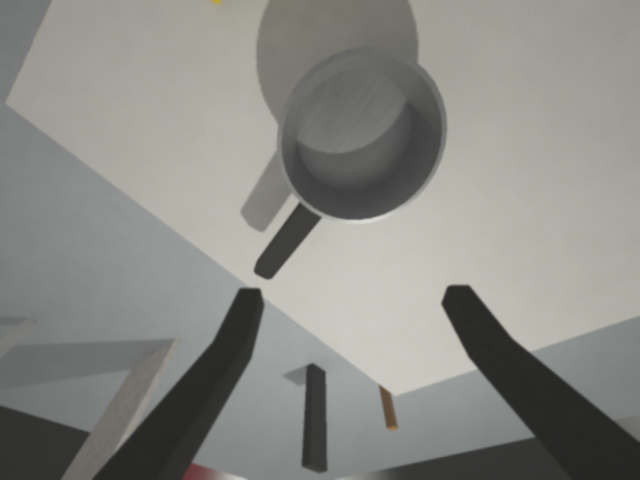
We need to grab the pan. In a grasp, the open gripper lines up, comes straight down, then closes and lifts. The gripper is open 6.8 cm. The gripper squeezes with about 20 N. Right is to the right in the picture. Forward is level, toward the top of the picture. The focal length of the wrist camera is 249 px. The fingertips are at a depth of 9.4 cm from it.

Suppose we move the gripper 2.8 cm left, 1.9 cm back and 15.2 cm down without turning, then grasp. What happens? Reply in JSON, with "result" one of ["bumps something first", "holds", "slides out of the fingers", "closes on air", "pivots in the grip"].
{"result": "pivots in the grip"}

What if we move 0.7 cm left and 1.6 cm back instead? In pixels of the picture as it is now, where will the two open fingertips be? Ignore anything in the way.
[252, 325] and [416, 323]

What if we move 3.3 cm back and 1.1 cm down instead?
[276, 326] and [415, 325]
